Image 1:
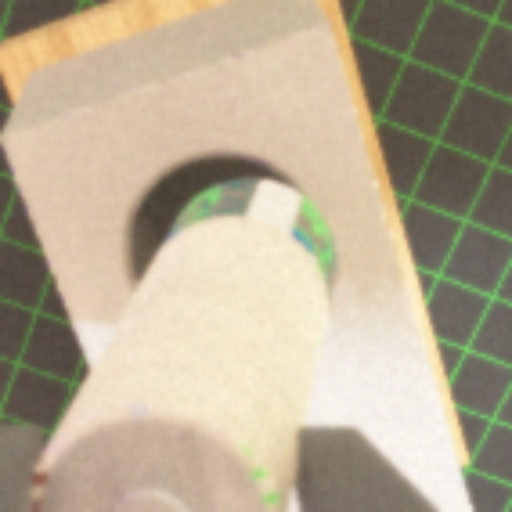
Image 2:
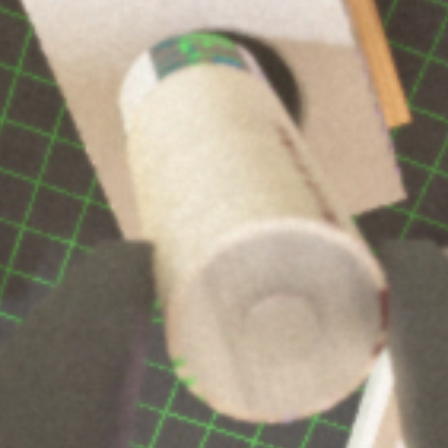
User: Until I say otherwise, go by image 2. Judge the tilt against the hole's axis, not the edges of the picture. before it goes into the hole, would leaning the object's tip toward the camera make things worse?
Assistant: no
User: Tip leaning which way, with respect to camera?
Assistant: Away from the camera.
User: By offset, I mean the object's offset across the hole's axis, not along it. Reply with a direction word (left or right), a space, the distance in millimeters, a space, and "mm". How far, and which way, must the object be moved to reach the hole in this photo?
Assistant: right 3.9 mm
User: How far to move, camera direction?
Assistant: 0.7 mm away from the camera.
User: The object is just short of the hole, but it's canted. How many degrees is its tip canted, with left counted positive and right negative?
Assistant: +9°
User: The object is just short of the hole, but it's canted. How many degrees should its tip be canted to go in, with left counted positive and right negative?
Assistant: -9°
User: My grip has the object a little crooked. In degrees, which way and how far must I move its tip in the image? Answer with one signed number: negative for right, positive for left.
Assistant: -9°
